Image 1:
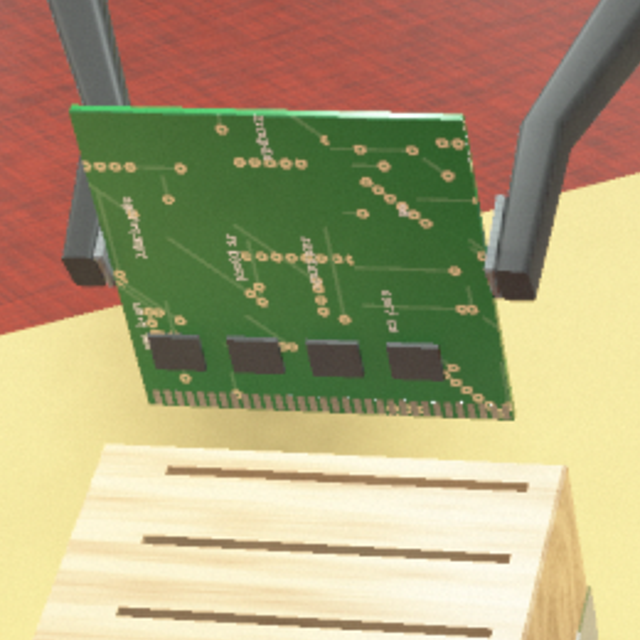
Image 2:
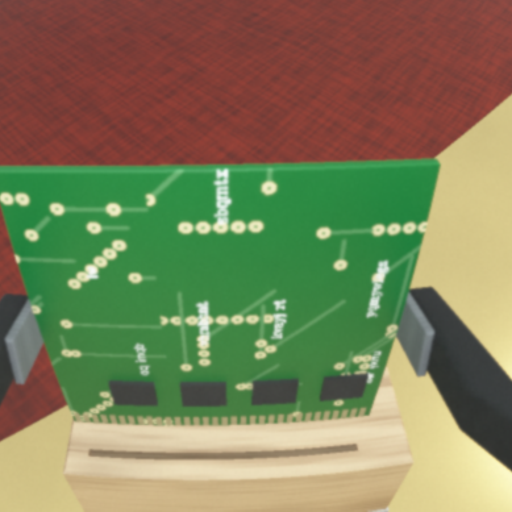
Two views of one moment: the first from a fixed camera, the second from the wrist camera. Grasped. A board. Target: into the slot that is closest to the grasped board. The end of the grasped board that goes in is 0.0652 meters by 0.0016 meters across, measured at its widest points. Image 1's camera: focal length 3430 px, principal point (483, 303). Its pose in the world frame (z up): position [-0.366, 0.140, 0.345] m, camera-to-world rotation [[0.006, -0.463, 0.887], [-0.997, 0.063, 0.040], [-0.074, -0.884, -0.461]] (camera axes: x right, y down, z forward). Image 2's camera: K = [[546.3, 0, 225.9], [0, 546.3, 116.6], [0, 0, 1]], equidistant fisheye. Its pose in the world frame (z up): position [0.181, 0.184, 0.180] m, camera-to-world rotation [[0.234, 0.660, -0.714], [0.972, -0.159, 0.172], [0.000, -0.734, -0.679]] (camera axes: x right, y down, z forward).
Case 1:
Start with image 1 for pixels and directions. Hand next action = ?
It's lined up and straight, so slide it straight in.
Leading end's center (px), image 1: (330, 410)
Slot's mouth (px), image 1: (345, 478)
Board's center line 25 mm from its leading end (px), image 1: (306, 304)
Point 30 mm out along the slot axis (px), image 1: (317, 355)
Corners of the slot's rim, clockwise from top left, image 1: (171, 465), (525, 482), (523, 492), (168, 474)
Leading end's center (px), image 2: (221, 423)
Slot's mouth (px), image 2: (223, 456)
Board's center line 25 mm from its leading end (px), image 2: (220, 356)
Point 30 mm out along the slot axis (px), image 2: (221, 390)
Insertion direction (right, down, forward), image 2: [0.01, 0.89, 0.46]
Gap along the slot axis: 17 mm
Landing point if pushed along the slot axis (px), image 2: (222, 456)
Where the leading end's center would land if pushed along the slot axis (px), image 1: (345, 478)
